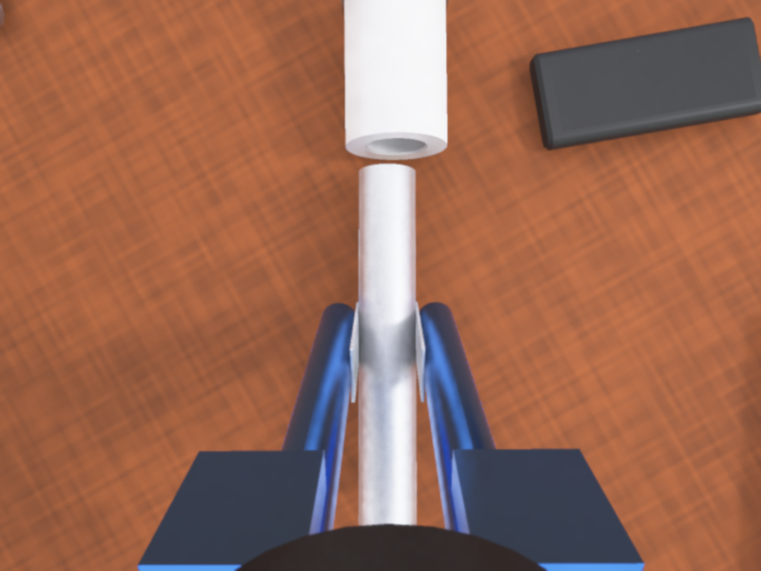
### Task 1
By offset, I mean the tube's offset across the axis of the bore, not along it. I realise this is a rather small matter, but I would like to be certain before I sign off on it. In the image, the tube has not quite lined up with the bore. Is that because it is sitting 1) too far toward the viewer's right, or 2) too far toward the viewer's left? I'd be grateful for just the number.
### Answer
2
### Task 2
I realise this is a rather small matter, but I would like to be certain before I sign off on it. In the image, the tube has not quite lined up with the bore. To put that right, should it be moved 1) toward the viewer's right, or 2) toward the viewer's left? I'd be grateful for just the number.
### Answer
1
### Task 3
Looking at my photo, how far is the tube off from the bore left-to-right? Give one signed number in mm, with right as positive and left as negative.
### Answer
-3.2 mm
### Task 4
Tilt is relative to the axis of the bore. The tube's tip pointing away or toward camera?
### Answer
away
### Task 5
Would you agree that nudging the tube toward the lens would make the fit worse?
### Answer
No
